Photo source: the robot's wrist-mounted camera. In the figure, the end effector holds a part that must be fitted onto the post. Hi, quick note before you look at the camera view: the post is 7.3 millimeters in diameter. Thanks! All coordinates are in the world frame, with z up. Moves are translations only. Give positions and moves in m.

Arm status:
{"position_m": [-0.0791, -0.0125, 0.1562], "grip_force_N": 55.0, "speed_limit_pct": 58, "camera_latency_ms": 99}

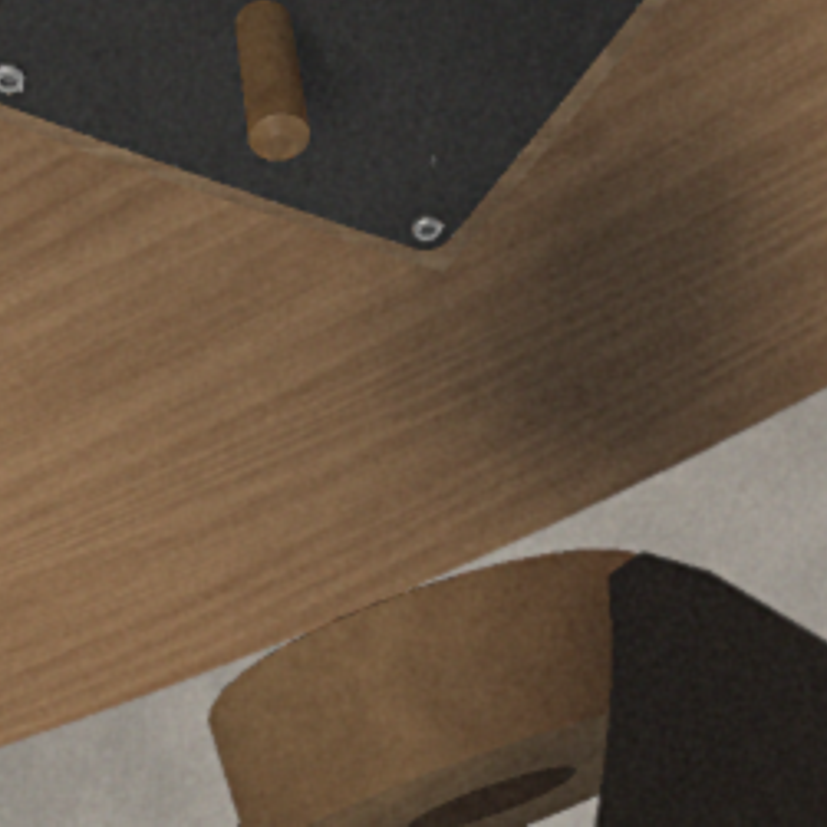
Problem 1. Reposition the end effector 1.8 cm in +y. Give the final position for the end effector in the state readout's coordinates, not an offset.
[-0.0791, 0.0055, 0.1562]

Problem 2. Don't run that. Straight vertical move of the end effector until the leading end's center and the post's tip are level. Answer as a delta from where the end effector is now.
[0.0000, 0.0000, -0.0725]
